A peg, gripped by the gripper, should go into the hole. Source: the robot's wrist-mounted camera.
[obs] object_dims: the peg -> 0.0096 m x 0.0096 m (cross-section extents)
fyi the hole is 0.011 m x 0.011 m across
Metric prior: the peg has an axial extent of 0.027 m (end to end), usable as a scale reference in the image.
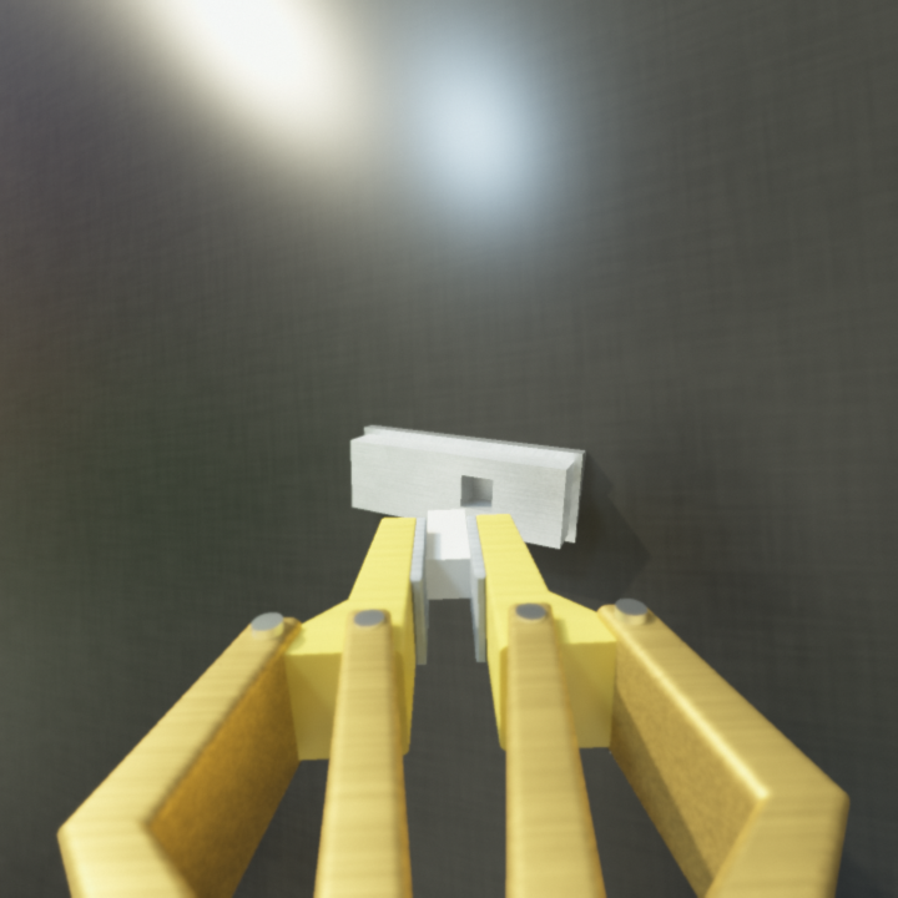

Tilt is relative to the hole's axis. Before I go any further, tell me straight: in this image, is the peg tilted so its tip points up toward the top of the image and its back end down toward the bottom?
Yes

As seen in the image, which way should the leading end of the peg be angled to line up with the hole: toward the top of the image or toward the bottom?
bottom

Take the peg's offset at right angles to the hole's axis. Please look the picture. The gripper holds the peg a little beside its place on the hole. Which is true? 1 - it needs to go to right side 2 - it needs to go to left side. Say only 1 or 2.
2

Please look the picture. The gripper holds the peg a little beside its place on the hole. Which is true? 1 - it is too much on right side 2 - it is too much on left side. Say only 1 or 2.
1

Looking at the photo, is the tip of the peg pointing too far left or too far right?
It's pointing too far left.

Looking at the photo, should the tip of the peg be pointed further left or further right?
It should be pointed further right.
